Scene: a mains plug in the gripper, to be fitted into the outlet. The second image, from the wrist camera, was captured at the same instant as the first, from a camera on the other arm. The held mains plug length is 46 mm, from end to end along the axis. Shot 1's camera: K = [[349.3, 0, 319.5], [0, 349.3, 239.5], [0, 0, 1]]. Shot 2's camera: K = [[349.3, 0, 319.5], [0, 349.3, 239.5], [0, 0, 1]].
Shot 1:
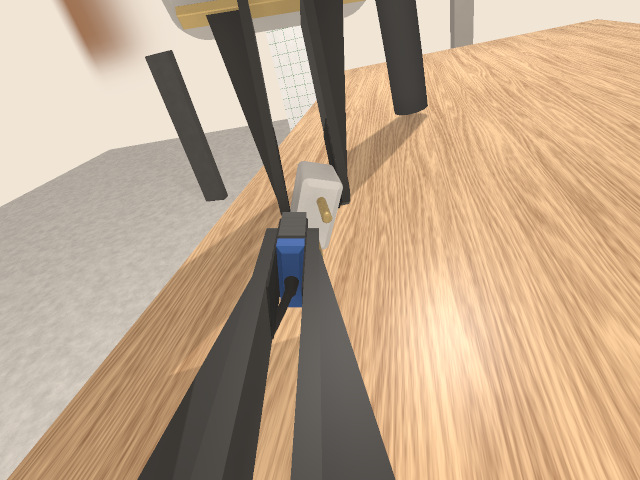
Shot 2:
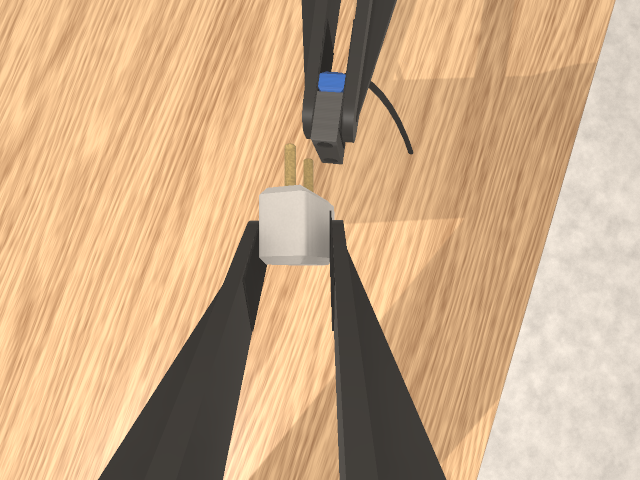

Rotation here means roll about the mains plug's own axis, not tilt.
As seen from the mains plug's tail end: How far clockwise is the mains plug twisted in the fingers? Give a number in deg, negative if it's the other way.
-19
